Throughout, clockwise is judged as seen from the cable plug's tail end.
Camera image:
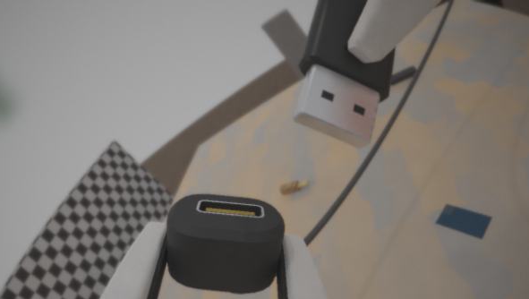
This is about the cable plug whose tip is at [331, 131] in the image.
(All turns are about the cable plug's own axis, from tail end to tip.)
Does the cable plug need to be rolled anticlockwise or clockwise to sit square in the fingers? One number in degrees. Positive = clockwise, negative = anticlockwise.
-4

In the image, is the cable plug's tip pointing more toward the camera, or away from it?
toward
